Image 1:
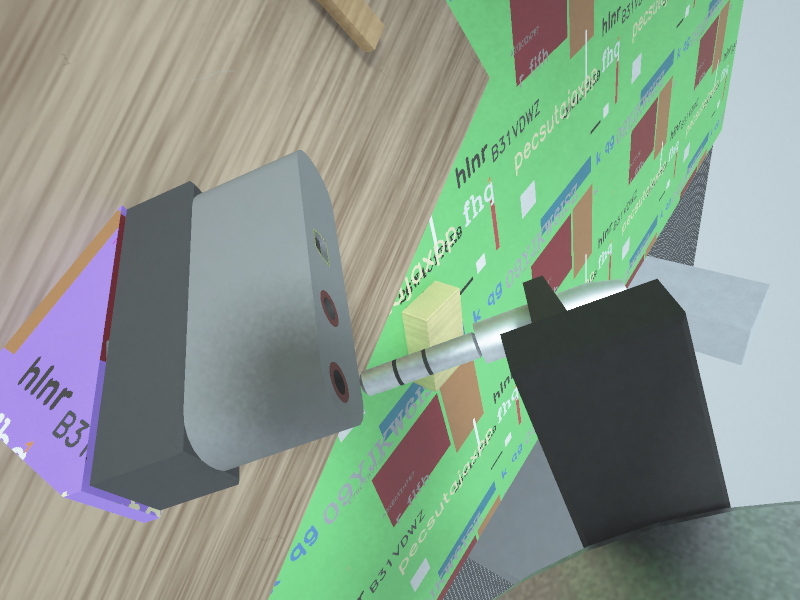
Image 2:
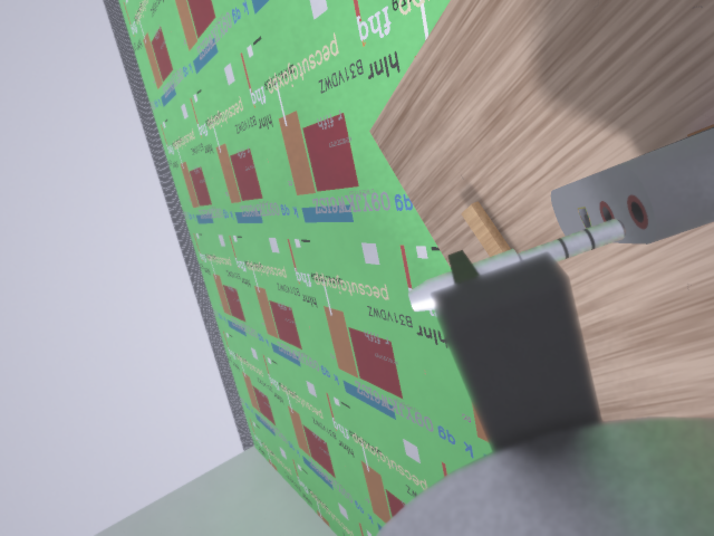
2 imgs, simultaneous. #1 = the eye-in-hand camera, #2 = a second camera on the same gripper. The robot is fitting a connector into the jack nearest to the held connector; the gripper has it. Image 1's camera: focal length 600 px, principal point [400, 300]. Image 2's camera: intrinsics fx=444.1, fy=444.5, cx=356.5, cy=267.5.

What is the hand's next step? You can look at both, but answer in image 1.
Shift the connector 3 mm toward the top of the picture and 4 mm further from the camera. Then guide it straight in.
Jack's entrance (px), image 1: [339, 382]
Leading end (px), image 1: [363, 384]
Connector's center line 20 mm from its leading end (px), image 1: [440, 357]
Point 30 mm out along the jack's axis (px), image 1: [450, 342]
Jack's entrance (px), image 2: [637, 212]
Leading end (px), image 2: [621, 227]
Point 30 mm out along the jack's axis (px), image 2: [536, 248]
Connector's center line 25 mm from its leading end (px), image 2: [535, 258]
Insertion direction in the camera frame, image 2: [0.92, -0.35, -0.19]
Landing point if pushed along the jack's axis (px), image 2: [647, 218]
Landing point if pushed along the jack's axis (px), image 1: [337, 393]
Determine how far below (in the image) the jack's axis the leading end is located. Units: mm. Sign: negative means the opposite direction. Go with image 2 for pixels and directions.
3
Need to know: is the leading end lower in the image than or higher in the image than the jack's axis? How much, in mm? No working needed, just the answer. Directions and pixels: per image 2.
3 mm lower
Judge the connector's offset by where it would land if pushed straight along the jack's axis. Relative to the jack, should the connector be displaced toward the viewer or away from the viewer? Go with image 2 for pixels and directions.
Away from the viewer
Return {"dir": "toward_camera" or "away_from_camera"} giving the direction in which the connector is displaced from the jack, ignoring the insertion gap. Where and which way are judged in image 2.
{"dir": "toward_camera"}
